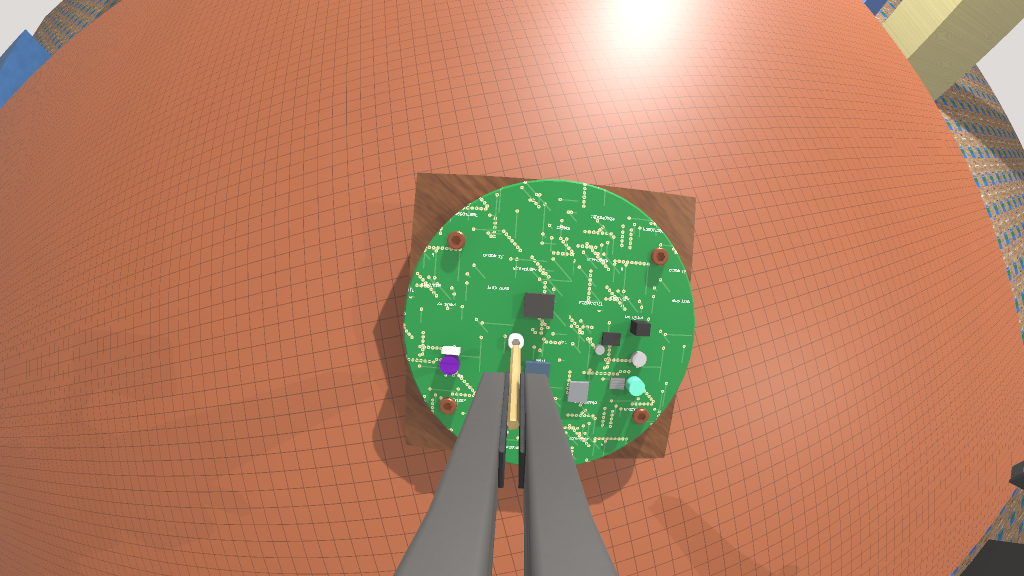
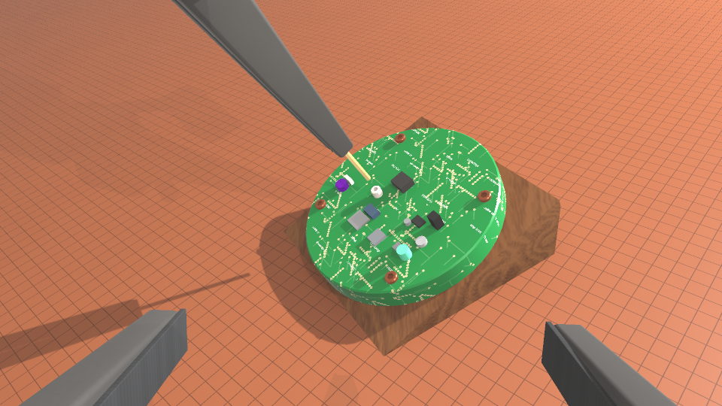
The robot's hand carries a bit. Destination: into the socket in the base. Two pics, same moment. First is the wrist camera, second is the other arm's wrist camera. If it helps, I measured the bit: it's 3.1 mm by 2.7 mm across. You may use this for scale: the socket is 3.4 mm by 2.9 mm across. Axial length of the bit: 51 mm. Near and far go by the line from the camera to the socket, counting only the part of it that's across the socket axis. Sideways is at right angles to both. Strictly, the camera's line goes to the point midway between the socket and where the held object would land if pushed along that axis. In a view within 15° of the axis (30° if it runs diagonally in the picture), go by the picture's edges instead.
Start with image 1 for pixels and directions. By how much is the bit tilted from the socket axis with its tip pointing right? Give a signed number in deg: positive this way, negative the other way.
1
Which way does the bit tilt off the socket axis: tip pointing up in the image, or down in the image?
up
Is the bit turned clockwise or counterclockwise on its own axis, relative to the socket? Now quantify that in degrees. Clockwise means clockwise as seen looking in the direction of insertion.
Unclear from this view: probably between 10° clockwise and 19° counterclockwise. I'd look again from closer, or from another side.
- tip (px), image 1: [515, 348]
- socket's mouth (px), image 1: [515, 342]
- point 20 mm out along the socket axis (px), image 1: [515, 355]
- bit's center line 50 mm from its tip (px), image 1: [513, 422]
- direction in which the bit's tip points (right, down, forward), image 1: [0.01, -0.20, 0.98]
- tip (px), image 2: [368, 178]
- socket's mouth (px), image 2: [375, 189]
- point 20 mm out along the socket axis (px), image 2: [361, 166]
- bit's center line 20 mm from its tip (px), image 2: [350, 157]
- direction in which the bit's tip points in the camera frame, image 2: [0.48, 0.52, 0.70]
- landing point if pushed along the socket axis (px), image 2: [375, 189]
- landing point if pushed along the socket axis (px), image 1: [515, 343]
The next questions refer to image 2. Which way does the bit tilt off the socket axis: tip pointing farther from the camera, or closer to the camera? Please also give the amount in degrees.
farther, 1°
